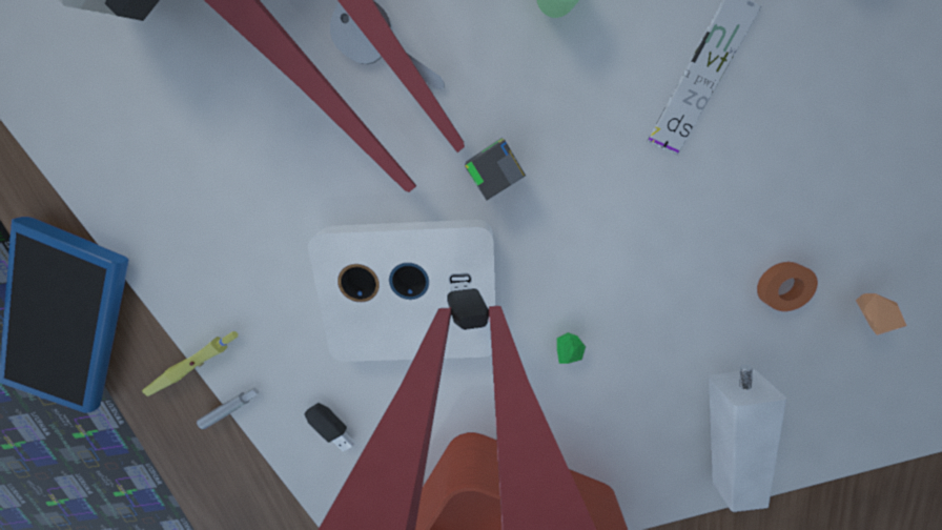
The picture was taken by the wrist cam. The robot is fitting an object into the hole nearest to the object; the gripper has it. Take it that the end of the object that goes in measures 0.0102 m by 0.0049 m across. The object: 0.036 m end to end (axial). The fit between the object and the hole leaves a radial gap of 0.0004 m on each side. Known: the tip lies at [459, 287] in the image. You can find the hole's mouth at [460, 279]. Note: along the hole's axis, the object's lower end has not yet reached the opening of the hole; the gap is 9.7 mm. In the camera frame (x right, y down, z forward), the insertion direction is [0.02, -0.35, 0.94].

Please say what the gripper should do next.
Swing the object's back end 12 degrees to the left, pivoting on its tip. Then guide it straight in.

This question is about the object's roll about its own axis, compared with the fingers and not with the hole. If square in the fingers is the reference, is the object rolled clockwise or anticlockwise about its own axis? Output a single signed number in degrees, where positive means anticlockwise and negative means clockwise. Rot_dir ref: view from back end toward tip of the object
0

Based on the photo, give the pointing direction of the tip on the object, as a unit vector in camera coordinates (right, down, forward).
[-0.19, -0.34, 0.92]

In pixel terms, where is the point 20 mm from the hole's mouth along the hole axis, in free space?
[458, 296]

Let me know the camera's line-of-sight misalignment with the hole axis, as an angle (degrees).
23

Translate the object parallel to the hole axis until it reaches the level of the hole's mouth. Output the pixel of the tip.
[460, 279]

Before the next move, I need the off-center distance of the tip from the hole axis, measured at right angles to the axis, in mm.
0.0
